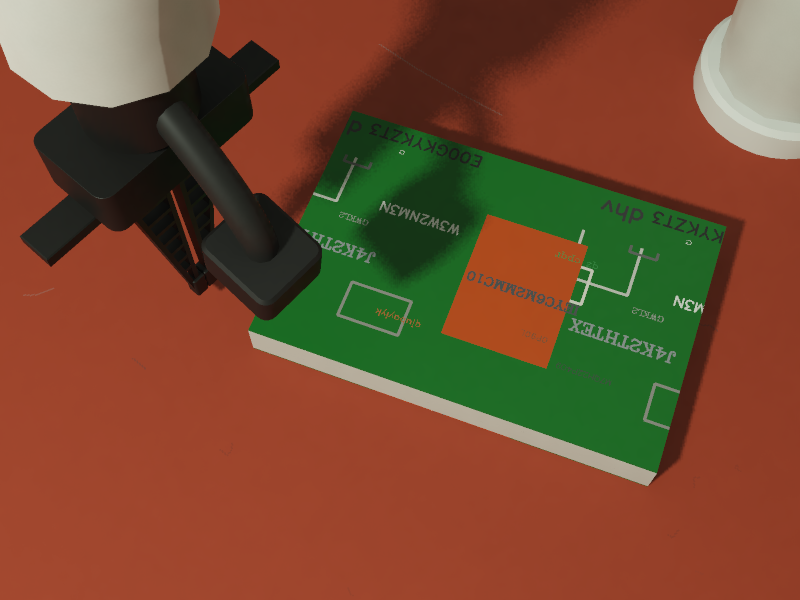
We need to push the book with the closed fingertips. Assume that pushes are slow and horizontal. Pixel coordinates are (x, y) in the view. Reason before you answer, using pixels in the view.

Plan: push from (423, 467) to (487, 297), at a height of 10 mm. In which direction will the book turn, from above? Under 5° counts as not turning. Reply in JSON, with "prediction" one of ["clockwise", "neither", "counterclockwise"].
Center of mass: (491, 287)
The line of the push goes through the center of mass.
That leaves almost no lever to turn it.
Answer: {"prediction": "neither"}
